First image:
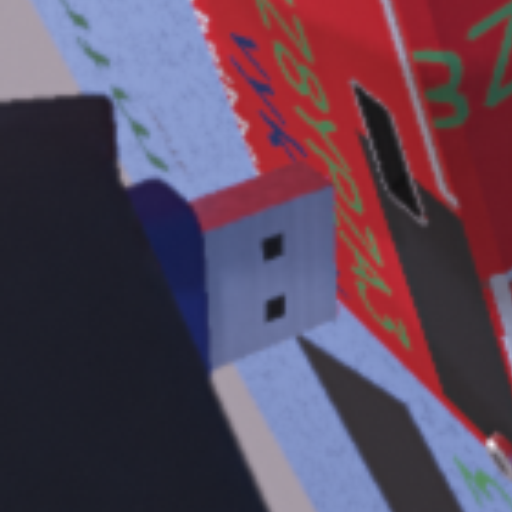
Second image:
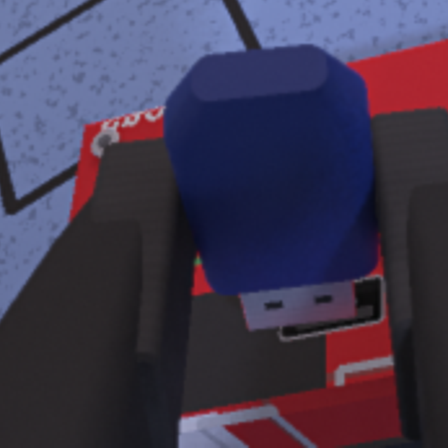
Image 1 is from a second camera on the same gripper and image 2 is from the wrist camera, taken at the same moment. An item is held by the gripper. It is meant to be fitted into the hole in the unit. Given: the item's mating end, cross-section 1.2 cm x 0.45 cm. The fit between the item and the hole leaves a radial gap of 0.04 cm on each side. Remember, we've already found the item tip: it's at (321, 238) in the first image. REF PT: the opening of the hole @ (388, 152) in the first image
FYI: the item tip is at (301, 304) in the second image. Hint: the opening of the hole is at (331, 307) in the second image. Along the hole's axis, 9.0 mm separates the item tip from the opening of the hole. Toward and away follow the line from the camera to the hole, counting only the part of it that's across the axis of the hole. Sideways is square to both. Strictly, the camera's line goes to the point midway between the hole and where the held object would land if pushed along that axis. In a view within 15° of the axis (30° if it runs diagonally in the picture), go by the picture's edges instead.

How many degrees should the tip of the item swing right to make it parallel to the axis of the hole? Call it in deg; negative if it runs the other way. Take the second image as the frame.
14

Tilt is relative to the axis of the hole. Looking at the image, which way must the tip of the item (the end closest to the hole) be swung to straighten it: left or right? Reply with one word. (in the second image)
right

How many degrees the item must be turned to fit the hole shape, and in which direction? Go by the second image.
4° clockwise
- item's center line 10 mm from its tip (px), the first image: (208, 283)
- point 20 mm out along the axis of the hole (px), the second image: (262, 233)

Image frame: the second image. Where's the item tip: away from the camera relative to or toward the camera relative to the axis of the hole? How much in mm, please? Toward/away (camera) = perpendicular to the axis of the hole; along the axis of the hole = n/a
2.5 mm toward
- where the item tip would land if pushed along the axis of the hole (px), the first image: (413, 173)
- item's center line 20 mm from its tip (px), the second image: (286, 219)
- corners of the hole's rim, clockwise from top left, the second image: (283, 296), (382, 276), (382, 319), (281, 339)
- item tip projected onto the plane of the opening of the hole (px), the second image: (331, 335)
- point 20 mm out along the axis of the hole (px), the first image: (180, 298)

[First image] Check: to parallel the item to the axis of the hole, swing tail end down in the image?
yes
